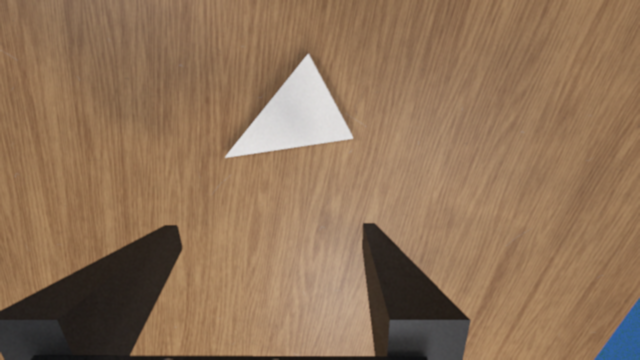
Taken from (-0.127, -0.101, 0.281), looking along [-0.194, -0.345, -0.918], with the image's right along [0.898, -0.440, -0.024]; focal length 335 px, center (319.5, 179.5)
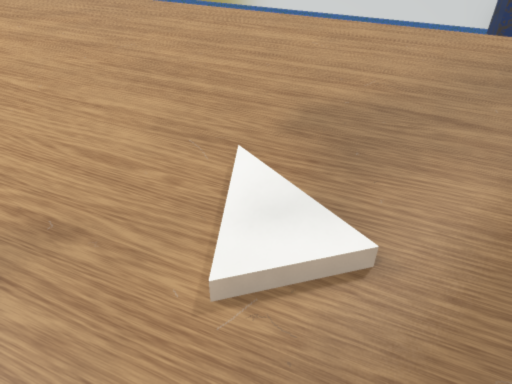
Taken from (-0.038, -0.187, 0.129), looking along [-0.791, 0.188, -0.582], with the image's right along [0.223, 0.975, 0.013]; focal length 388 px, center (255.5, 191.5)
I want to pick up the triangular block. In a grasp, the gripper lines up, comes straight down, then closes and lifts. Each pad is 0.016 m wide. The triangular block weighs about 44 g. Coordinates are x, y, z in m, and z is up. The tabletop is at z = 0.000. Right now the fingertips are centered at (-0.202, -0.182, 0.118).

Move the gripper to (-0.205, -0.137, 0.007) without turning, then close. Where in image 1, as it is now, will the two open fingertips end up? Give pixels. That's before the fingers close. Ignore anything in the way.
(199, 123) and (324, 121)

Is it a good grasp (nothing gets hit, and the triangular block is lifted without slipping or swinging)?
No.

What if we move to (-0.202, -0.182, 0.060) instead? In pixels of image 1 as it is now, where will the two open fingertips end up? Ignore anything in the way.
(212, 193) and (355, 191)

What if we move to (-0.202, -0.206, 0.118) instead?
(203, 267) and (378, 266)

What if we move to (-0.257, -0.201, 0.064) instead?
(165, 244) and (299, 243)

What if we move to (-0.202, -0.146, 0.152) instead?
(102, 216) and (336, 213)

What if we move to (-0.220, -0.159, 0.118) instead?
(130, 216) and (316, 215)

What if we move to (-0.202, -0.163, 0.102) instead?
(172, 198) and (347, 196)

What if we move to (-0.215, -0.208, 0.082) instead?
(207, 244) and (355, 243)

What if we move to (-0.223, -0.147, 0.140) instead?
(87, 222) and (298, 220)
